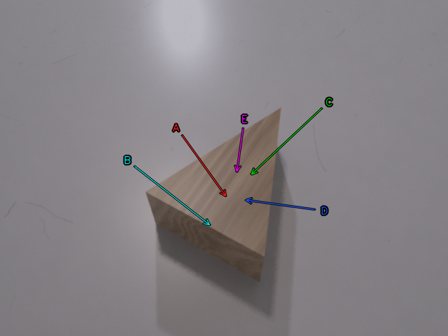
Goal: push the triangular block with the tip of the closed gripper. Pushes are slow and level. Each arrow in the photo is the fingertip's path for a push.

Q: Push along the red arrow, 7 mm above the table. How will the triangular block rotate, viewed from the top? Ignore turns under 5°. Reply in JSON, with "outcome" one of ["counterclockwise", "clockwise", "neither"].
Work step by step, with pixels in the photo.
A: The push goes from [182, 135] to [225, 195].
In the photo, it goes mostly down.
The center of mass is at [232, 195]. Projected to the push's height, it's at [232, 204].
The push's line passes through the center of mass.
Pushing down, through the center of mass, slides it with almost no turn.
Answer: {"outcome": "neither"}
